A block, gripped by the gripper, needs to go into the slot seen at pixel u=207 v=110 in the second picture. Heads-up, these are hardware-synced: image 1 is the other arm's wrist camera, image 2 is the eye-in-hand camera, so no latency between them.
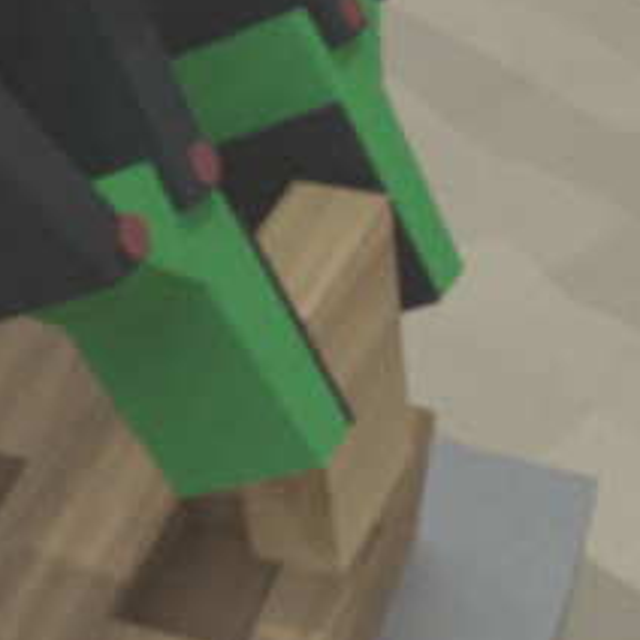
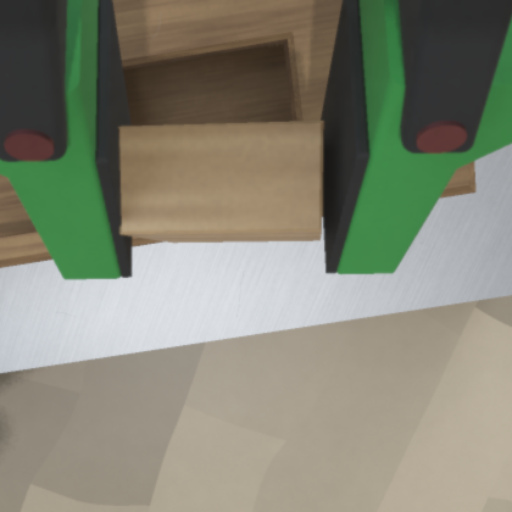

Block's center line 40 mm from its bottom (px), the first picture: (301, 251)
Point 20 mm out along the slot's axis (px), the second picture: (207, 109)
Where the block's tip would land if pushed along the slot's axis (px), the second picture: (243, 197)
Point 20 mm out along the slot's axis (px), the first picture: (221, 441)
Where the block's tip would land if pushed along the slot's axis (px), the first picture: (327, 567)
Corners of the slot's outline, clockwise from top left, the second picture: (110, 68), (288, 38), (301, 151), (130, 179)
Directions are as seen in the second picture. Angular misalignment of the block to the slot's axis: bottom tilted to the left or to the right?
Right
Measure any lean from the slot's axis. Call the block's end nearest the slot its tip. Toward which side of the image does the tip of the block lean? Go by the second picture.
Right
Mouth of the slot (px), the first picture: (213, 559)
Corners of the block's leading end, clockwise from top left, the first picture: (328, 436), (413, 455), (342, 578), (253, 557)
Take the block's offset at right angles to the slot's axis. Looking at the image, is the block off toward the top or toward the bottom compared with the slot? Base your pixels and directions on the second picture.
It's off toward the bottom of the image.
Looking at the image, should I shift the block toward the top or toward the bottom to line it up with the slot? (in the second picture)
Shift it toward the top of the image.
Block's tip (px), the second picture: (245, 202)
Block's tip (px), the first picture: (335, 505)
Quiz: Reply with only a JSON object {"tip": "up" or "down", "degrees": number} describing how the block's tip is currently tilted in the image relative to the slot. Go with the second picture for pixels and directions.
{"tip": "down", "degrees": 9}
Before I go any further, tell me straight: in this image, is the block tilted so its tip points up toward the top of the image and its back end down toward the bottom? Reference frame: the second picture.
No
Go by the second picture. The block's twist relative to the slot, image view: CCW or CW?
CW
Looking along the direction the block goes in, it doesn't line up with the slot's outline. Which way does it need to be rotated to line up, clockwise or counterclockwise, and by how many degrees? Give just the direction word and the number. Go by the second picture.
counterclockwise 8
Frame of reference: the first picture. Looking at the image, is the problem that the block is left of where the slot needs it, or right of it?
It's right of it.
